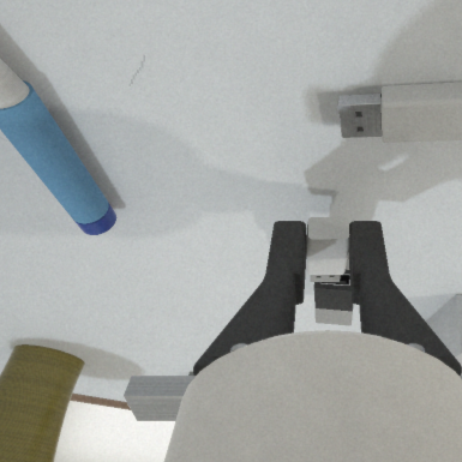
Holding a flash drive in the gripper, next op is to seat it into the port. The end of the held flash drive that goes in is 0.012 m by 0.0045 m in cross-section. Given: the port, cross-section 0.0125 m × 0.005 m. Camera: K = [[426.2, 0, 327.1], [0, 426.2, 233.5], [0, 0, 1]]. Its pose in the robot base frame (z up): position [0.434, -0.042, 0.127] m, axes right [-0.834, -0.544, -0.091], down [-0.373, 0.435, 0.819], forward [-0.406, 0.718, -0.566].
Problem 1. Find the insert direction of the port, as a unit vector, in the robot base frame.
[-0.55, 0.84, 0.00]
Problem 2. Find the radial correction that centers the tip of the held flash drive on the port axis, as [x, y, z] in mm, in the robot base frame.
[-3.5, -2.3, -4.6]
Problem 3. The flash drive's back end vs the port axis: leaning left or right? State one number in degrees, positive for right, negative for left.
2
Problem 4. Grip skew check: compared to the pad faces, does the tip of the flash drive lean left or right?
Left
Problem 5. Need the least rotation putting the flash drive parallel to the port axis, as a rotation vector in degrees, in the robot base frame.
[4, 3, 3]
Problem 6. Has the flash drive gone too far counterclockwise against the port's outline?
Yes
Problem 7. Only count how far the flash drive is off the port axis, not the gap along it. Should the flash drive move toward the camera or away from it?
away
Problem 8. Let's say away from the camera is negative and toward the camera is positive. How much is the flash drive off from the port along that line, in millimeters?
+4.2 mm
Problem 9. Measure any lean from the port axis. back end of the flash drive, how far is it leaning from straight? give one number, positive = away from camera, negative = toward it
-6°
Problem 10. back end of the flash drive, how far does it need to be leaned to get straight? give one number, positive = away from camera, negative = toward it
+6°
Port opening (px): [335, 279]
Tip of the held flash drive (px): [324, 277]
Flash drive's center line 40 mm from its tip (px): [328, 228]
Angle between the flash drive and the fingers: 67 degrees
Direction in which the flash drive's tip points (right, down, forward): [-0.04, 0.49, 0.87]
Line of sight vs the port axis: 29 degrees
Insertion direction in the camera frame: [0.00, 0.57, 0.82]
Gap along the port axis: 9.3 mm
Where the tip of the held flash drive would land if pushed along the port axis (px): [324, 287]
